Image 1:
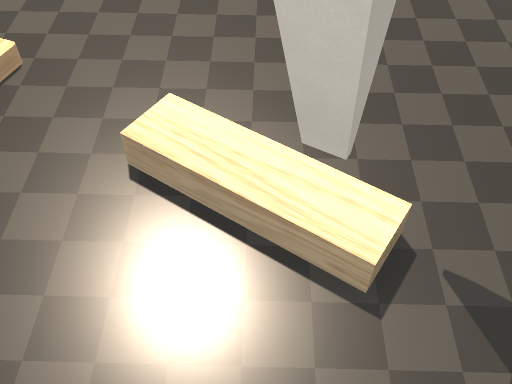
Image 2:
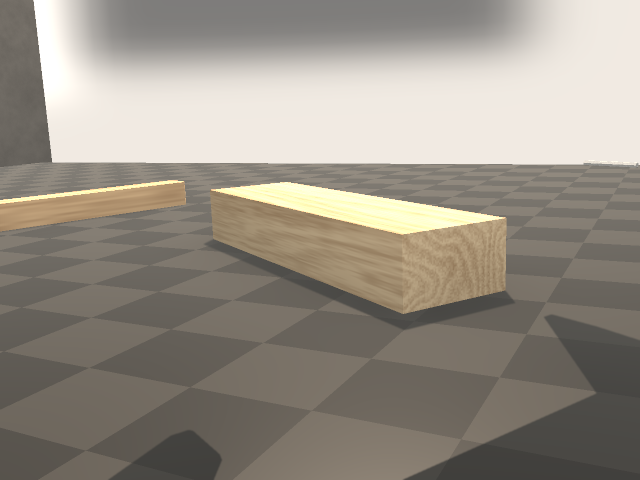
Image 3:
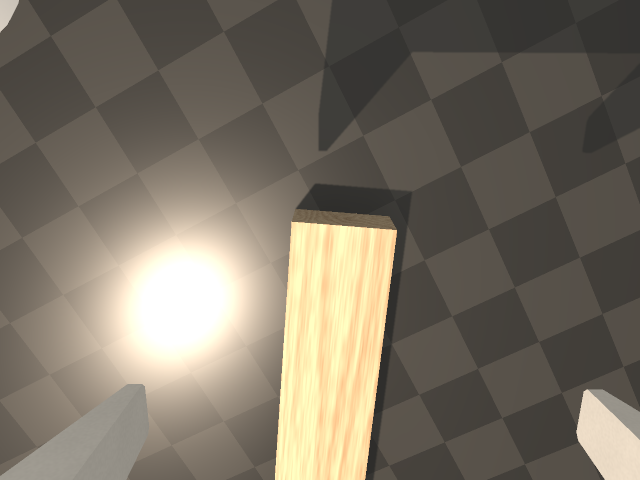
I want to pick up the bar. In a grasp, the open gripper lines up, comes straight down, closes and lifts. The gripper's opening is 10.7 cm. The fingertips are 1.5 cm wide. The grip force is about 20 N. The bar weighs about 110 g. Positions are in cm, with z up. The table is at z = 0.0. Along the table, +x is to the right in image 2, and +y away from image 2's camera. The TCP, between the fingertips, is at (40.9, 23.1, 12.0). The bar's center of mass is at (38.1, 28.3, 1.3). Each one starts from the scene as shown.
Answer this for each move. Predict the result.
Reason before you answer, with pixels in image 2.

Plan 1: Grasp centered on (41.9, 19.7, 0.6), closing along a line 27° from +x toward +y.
Open fingertips: (298, 329) and (578, 273)
Their height above the table: 0.6 cm
Way in: clear.
Between the pads: nothing. They close 0.4 cm to the side of it.
Answer: The fingers miss it, and close on air.

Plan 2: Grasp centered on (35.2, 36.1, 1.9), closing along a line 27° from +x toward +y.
Open fingertips: (177, 205) and (358, 186)
Their height above the table: 1.9 cm
Way in: clear.
The fingers overlap it by 0.7 cm from their tips.
Width at the pads: 4.4 cm
Once gripped, the pads press on it head-on.
Weight: about 110 g
Center of mass: (329, 230), 8.0 cm horizontally from the middle of where it's gripped
The pads can hold that.
Answer: It's held firmly, and lifts cleanly.

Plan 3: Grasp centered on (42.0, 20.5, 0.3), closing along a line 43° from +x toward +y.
Open fingertips: (335, 342) and (537, 267)
Their height above the table: 0.3 cm
Way in: clear.
The fingers overlap it by 2.3 cm from their tips.
They meet a corner or a slope.
That's too steep for friction to hold.
Answer: It slips out as the fingers close.

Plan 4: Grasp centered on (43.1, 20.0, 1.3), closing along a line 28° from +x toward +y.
Open fingertips: (342, 299) and (609, 249)
Their height above the table: 1.3 cm
Way in: clear.
Between the pads: nothing. They close 0.7 cm to the side of it.
Answer: The fingers miss it, and close on air.

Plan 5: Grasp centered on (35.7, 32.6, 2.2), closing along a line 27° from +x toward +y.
Open fingertips: (171, 209) and (371, 188)
Their height above the table: 2.2 cm
Way in: clear.
The fingers overlap it by 0.4 cm from their tips.
Width at the pads: 4.5 cm
Once gripped, the pads press on it head-on.
Weight: about 110 g
Center of mass: (329, 230), 4.9 cm horizontally from the middle of where it's gripped
The pads can hold that.
Answer: It's held firmly, and lifts cleanly.

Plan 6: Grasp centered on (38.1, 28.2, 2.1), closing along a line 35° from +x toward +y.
Open fingertips: (214, 229) and (419, 199)
Their height above the table: 2.1 cm
Way in: clear.
The fingers overlap it by 0.5 cm from their tips.
Width at the pads: 4.5 cm
Once gripped, the pads press on it head-on.
Weight: about 110 g
Center of mass: (329, 230), 0.1 cm horizontally from the middle of where it's gripped
The pads can hold that.
Answer: It's held firmly, and lifts cleanly.

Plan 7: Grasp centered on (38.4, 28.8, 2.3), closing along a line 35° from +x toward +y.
Open fingertips: (223, 221) and (423, 193)
Their height above the table: 2.3 cm
Way in: clear.
The fingers overlap it by 0.3 cm from their tips.
Width at the pads: 4.5 cm
Once gripped, the pads press on it head-on.
Weight: about 110 g
Center of mass: (329, 230), 0.3 cm horizontally from the middle of where it's gripped
The pads can hold that.
Answer: It's held firmly, and lifts cleanly.

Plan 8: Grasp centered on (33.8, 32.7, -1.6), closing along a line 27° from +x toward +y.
Open fingertips: (137, 291) and (336, 260)
Their height above the table: -1.6 cm
Way in: a finger hits the table at (136, 261).
Answer: A finger hits the table on the way in.
